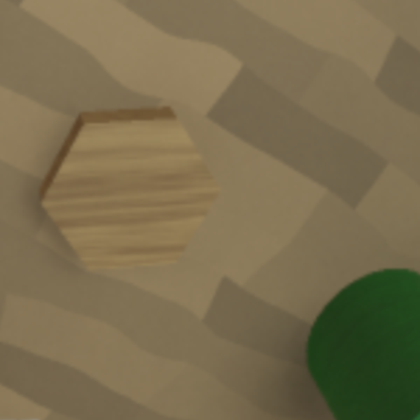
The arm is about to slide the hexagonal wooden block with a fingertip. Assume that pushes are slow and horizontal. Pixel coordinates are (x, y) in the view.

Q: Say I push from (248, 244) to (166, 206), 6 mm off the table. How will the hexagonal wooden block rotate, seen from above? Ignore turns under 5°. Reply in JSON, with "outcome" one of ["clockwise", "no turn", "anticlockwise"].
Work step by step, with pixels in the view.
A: In the view, it goes mostly left.
The center of mass is at (129, 189).
The push's line passes through the center of mass.
Pushing left, through the center of mass, slides it with almost no turn.
Answer: {"outcome": "no turn"}
